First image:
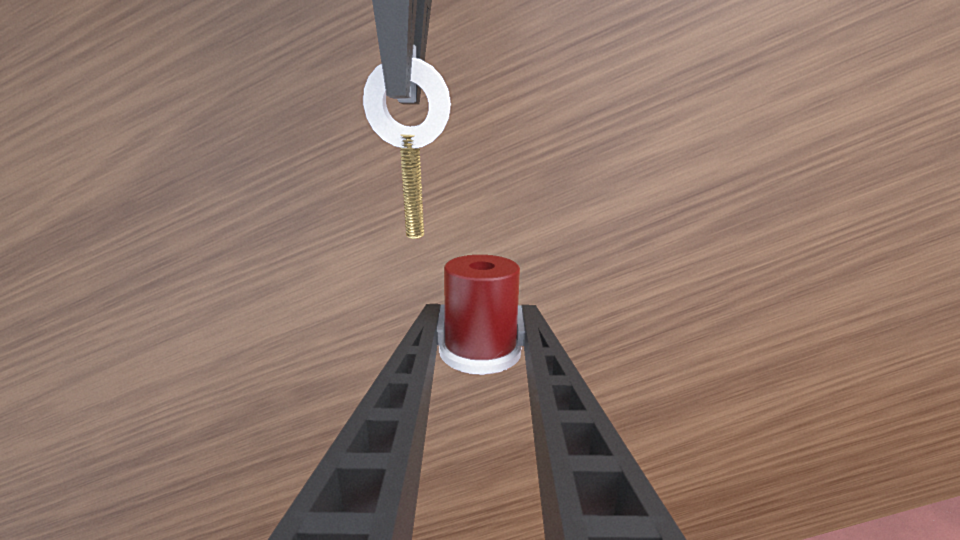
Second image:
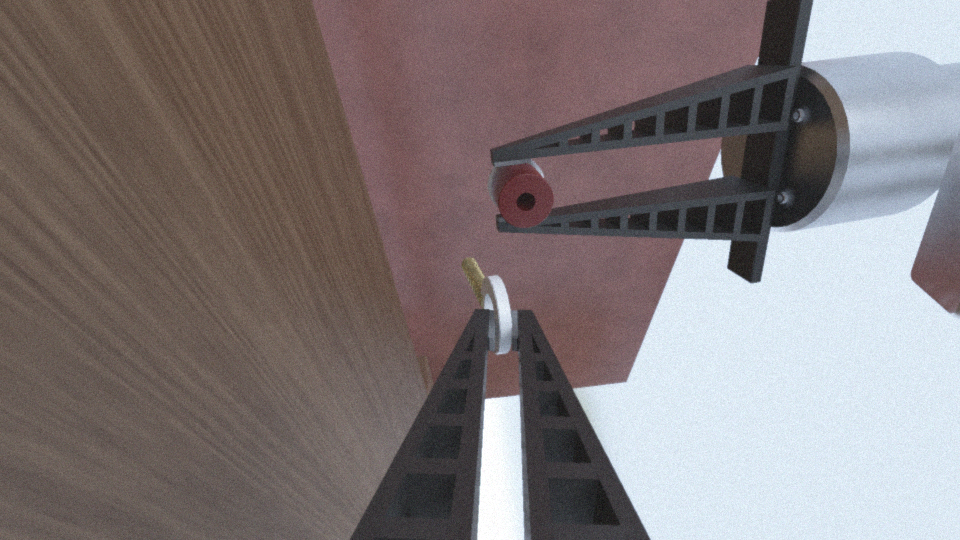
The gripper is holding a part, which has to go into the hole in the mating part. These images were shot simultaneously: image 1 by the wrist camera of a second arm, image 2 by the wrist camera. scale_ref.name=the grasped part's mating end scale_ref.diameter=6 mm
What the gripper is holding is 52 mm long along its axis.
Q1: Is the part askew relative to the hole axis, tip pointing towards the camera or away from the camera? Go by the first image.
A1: Away
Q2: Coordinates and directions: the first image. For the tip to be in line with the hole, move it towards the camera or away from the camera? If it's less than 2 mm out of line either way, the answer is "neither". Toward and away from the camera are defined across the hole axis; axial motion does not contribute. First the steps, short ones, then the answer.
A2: The first image: tip at (415, 235), hole at (482, 265)
The second image: tip at (468, 264), hole at (526, 201)
Let g be the gap along the axis, d the offset away from the first image's camera, and s the offset to the right in the first image
s ≈ -19.7 mm
In the first image it looks 9.4 mm out along the axis: 0.94 g + 0.33 d + 0.03 s = 9.4
In the second image it looks -30.8 mm across the axis (right is positive): -0.93 d + 0.37 s = -30.8
Solving: g = 1.8 mm, d = 25.3 mm
So: Towards
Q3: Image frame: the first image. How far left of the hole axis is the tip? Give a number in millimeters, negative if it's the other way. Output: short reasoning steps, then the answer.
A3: Tip at (415, 235), hole at (482, 265)
Gap along the axis ≈ 1.7 mm
Pushed straight in, it lands at (415, 240)
Its miss has a component of 66.1 px left
Scale that way ≈ 3.36 px/mm
Offset = 66.1 / 3.36 = 19.7 mm
So: 19.7
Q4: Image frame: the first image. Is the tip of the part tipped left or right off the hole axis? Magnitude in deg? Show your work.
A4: Tip at (415, 235)
30 mm back along its center line: (409, 140)
If it were straight, that would be at (412, 138)
The difference has a component of 1.7 px left
At about 3.42 px/mm, that's 1.7 / 3.42 = 0.5 mm
Its tail end leans asin(0.5 / 30) = 1° that way, so its tip points right
So: 1° right
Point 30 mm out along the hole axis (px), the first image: (484, 153)
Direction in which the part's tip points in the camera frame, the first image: [-0.01, 0.88, 0.48]
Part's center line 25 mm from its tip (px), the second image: (483, 292)
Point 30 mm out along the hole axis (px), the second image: (542, 229)
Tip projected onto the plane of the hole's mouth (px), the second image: (468, 262)
